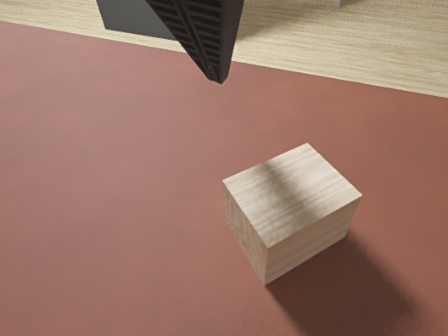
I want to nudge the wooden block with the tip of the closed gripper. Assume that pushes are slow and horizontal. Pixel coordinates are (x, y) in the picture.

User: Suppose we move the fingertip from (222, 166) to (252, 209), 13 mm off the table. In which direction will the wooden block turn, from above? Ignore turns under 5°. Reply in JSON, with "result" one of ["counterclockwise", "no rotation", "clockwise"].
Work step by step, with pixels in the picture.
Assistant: In the picture, it goes mostly down.
The center of mass is at (286, 210). Projected to the push's height, it's at (286, 216).
The push's line passes left of the center of mass.
Pushing down, left of the center of mass, turns it counterclockwise.
Answer: {"result": "counterclockwise"}
